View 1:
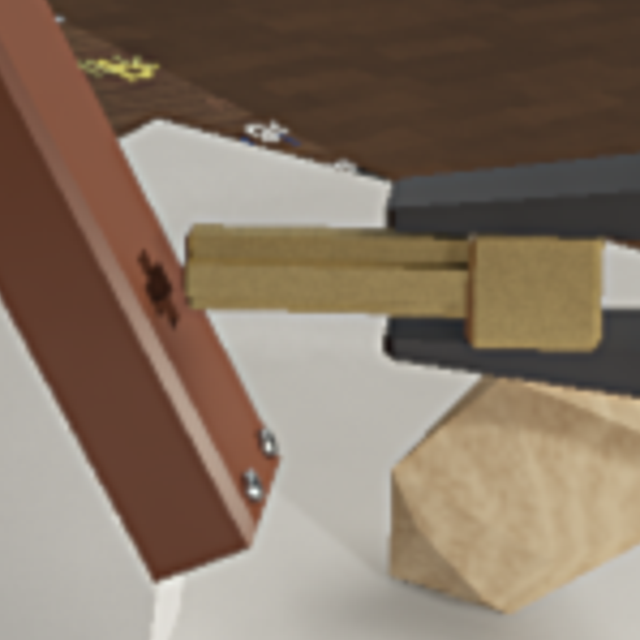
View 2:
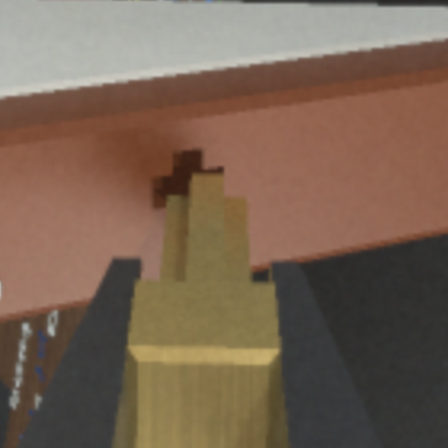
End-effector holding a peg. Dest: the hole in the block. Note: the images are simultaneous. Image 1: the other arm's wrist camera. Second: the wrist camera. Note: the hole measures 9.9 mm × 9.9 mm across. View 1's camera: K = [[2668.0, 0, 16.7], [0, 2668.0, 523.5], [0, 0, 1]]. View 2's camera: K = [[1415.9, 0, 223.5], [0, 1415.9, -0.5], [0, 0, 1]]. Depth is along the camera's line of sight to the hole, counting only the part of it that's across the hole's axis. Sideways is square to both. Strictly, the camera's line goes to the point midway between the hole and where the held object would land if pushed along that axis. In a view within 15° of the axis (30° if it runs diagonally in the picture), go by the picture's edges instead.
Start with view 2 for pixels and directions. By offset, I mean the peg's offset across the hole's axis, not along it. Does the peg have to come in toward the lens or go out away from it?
in

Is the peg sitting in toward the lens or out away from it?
out

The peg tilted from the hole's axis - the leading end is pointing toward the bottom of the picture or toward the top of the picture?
up

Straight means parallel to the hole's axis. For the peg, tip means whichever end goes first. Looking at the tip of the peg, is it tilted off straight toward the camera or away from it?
Away

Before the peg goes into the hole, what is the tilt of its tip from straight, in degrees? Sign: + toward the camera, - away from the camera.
-18°

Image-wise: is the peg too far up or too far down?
Too far down

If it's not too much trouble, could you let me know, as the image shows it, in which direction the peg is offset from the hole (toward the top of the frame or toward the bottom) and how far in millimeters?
Toward the bottom of the frame, 0.7 mm
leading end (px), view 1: (187,266)
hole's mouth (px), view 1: (158,288)
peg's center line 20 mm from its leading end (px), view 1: (352,270)
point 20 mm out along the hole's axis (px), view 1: (306,226)
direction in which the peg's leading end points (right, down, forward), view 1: [-0.98, -0.04, 0.21]
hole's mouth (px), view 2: (188,188)
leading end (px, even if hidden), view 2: (207,209)
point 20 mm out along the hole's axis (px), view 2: (260,243)
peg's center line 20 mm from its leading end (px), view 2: (205,279)
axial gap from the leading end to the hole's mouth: 0.0040 m
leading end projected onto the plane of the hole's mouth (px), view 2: (193,199)
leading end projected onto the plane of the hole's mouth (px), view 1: (158,278)
